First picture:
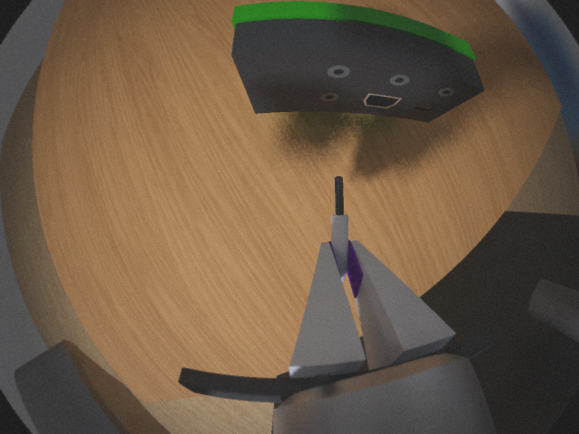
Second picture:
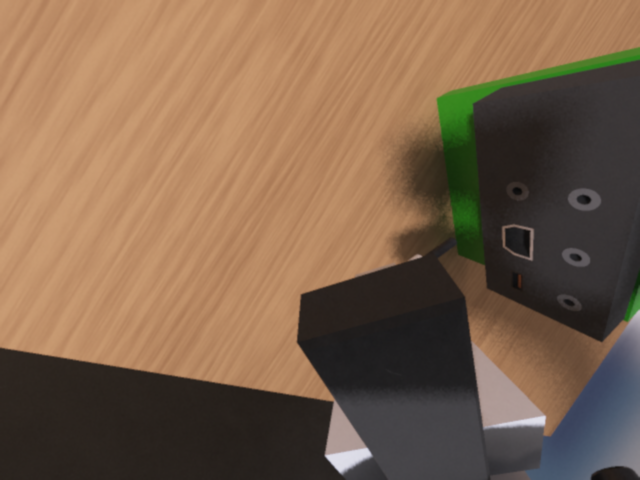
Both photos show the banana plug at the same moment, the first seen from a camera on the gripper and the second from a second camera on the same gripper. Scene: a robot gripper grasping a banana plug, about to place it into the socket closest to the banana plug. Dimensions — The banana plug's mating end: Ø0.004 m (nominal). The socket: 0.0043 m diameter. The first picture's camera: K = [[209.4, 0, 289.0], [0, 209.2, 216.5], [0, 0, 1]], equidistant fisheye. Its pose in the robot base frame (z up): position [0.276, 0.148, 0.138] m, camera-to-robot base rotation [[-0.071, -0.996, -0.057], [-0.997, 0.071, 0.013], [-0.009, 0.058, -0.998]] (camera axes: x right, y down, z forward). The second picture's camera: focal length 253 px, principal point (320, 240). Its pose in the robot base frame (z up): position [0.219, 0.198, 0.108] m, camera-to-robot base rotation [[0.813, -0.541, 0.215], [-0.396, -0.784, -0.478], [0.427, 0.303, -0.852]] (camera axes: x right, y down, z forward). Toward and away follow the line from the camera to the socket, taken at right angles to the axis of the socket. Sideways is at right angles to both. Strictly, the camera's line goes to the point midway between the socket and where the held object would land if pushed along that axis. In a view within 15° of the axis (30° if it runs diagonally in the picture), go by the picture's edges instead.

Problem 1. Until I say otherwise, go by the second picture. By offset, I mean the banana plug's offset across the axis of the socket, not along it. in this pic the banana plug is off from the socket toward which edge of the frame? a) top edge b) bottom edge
b
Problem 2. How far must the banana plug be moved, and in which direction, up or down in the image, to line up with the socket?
1 mm up
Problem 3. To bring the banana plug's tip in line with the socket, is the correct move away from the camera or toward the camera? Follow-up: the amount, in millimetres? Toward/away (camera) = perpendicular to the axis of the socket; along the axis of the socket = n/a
toward, 1 mm
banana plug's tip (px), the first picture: (338, 176)
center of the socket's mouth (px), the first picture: (329, 97)
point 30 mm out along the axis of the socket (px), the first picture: (334, 152)
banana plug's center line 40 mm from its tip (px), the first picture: (339, 260)
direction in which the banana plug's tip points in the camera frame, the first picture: [-0.03, -1.00, -0.06]
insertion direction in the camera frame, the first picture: [-0.03, -1.00, -0.06]
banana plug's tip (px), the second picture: (453, 240)
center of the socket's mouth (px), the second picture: (517, 191)
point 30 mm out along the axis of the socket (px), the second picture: (472, 223)
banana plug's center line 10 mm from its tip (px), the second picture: (436, 252)
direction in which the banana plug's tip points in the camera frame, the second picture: [0.83, -0.51, 0.24]
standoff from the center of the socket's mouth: 42 mm
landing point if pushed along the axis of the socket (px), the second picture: (518, 193)
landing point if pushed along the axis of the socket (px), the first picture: (332, 97)
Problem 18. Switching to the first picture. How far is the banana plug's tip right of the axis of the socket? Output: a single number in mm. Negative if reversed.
+1
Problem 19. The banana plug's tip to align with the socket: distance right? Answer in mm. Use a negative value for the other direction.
-1
